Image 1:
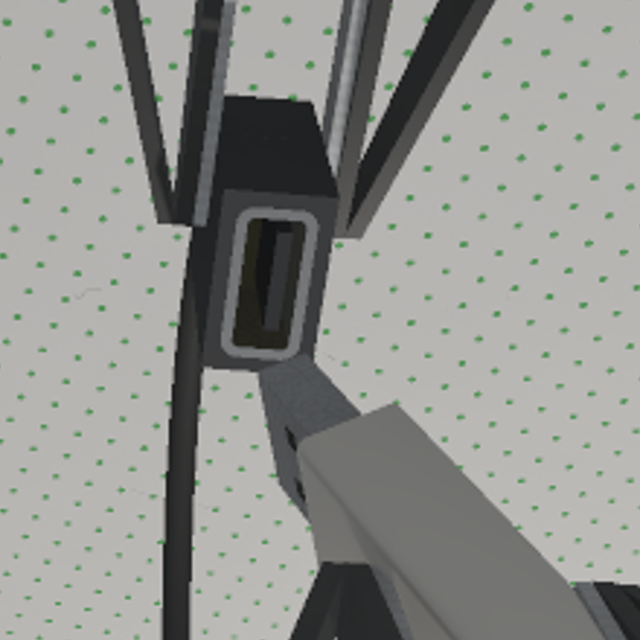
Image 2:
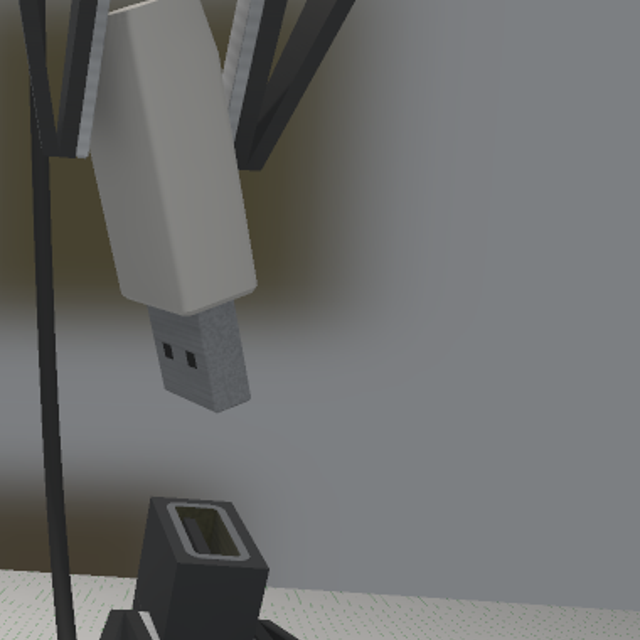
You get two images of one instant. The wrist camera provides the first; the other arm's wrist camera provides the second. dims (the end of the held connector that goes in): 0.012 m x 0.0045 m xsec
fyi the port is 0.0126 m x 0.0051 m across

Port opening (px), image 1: (268, 285)
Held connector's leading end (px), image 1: (291, 419)
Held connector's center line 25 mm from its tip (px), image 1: (441, 596)
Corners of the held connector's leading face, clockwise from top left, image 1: (255, 370), (305, 350), (326, 465), (277, 485)
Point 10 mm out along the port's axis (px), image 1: (278, 337)
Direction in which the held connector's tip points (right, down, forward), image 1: [-0.32, -0.48, 0.81]
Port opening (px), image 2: (206, 530)
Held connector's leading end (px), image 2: (206, 395)
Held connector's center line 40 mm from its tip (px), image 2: (133, 24)
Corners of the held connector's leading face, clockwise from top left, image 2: (164, 390), (197, 377), (252, 400), (216, 414)
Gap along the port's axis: 14.5 mm
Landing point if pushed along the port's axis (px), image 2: (185, 510)
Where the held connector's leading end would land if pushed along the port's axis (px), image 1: (277, 337)

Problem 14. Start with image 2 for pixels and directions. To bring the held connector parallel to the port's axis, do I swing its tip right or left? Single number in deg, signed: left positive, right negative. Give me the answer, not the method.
19

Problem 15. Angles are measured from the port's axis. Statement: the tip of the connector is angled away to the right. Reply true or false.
true

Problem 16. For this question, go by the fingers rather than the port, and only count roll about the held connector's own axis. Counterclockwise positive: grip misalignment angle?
+18°

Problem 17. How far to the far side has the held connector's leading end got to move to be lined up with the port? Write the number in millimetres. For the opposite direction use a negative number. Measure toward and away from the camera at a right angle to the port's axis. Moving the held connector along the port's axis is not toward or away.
-4.5

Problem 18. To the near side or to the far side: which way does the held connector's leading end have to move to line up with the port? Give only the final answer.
Near side

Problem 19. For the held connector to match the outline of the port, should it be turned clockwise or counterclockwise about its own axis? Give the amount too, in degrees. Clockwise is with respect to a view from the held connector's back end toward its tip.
Clockwise, 18°
